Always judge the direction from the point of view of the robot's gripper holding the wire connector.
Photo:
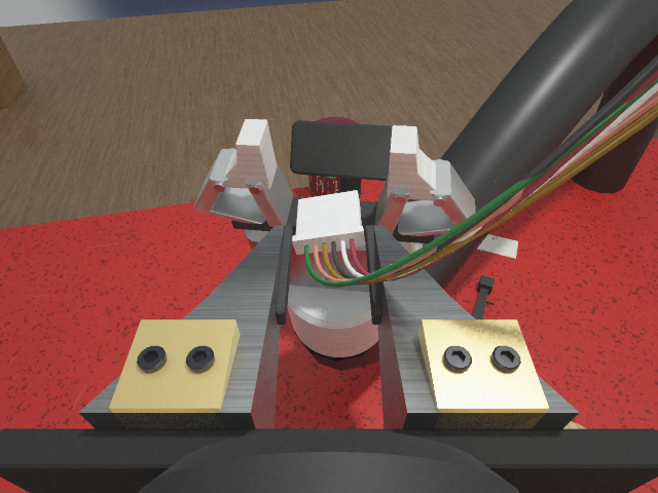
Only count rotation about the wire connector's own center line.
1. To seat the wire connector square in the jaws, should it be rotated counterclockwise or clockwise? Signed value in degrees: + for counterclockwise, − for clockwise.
-11

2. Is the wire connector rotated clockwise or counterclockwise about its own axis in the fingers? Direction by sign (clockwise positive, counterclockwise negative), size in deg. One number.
-11
